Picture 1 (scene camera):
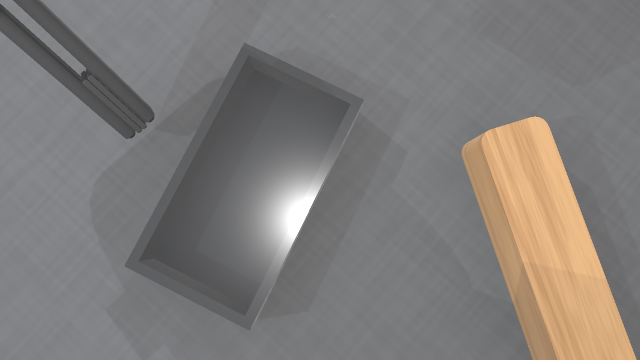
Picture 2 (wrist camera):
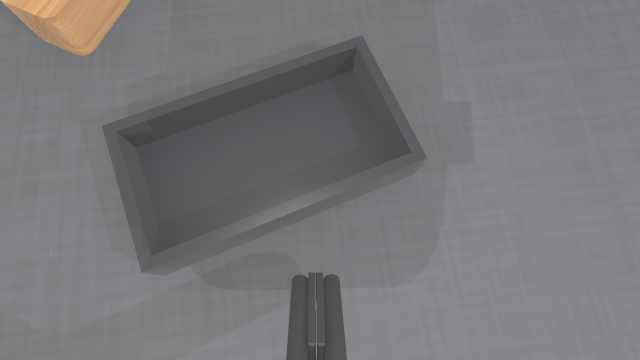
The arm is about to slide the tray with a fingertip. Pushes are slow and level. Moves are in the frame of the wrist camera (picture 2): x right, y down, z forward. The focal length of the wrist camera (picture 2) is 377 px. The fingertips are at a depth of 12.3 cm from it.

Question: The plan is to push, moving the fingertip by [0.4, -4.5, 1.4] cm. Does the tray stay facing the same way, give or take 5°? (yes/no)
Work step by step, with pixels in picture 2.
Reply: The push goes from [315, 287] to [327, 151].
In picture 2, it goes mostly up.
The center of mass is at [267, 154]. Projected to the push's height, it's at [265, 149].
The push's line passes right of the center of mass.
Pushing up, right of the center of mass, turns it counterclockwise.
Answer: no

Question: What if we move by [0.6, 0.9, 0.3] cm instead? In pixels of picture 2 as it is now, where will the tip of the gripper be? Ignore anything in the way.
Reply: [332, 310]
